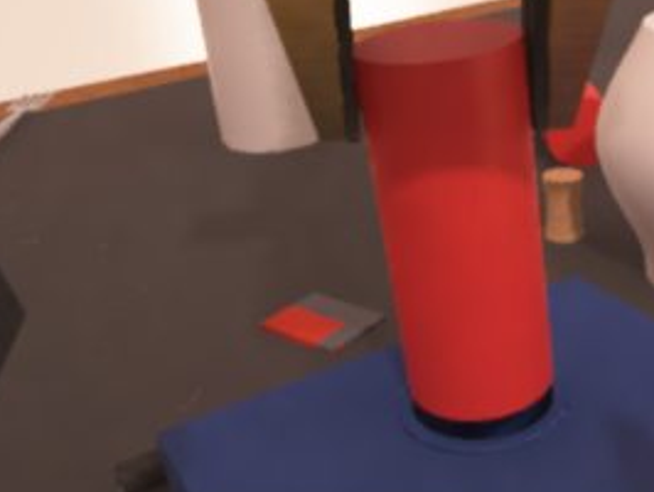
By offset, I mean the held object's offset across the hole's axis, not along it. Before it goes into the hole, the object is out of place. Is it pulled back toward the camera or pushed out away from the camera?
Pulled back
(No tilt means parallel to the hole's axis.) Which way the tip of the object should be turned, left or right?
It should be turned to the left.
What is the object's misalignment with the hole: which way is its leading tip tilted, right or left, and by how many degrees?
Right, 3 degrees
